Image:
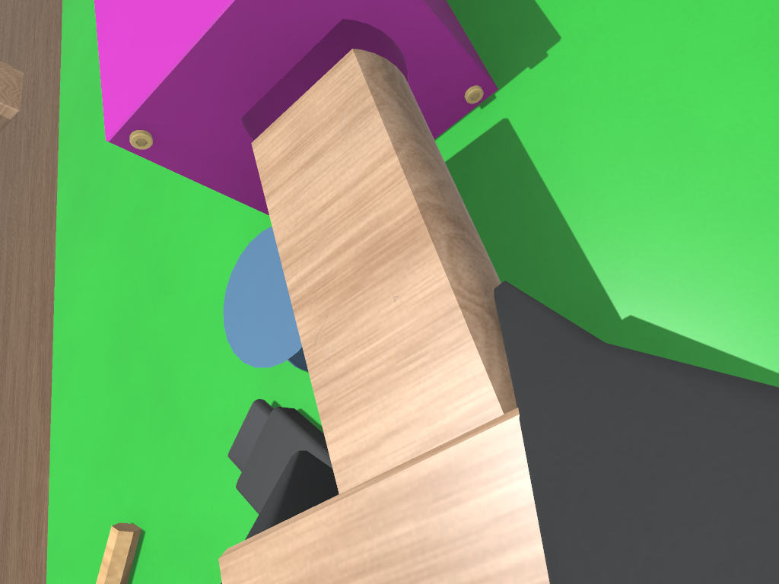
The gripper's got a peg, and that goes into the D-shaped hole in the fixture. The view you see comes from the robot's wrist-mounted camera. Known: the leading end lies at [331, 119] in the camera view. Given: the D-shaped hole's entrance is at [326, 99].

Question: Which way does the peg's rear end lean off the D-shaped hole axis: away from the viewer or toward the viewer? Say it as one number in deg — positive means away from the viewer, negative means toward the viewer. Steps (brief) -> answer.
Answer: If it were straight, the peg would be seen about 44° from end-on
It's seen about 44° from end-on
Its rear end leans 44 - 44 = 0°
Answer: 0
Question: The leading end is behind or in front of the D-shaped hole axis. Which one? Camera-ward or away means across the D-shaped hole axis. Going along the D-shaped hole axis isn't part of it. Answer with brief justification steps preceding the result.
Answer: Leading end at [331, 119], D-shaped hole at [326, 99]
Gap along the axis ≈ 8.5 mm
Pushed straight in, it lands at [323, 96]
Its miss has a component of 4.0 px toward the viewer
Scale that way ≈ 3.21 px/mm
Offset = 4.0 / 3.21 = 1.2 mm
Answer: In front
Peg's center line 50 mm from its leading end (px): [393, 294]
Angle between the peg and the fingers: 37°
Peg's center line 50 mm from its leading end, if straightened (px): [394, 293]
